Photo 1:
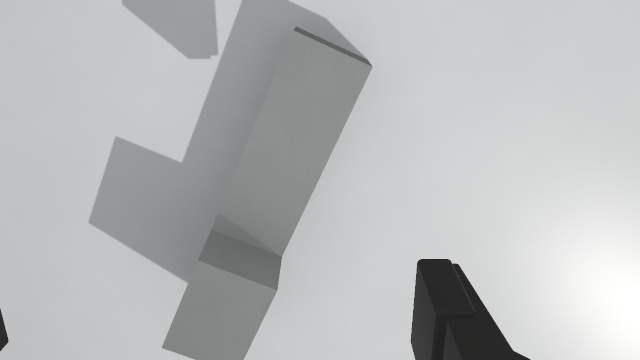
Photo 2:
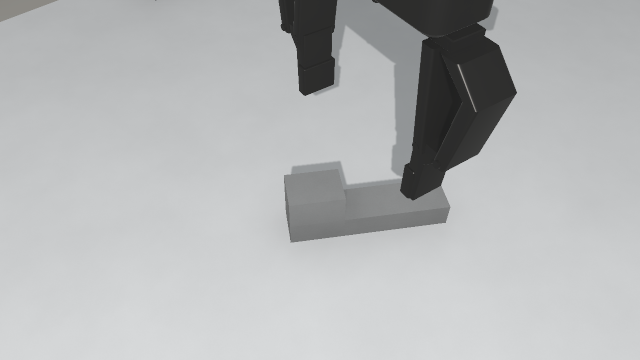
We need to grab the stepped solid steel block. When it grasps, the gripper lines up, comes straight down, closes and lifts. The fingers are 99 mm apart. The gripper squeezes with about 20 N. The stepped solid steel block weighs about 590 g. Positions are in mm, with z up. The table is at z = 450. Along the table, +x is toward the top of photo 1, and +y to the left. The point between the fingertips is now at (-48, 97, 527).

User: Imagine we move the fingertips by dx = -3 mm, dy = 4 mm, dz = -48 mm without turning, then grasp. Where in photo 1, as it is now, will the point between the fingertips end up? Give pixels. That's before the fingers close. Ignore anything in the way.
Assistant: (227, 225)

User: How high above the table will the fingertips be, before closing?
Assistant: 28 mm

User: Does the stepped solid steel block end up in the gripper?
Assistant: No
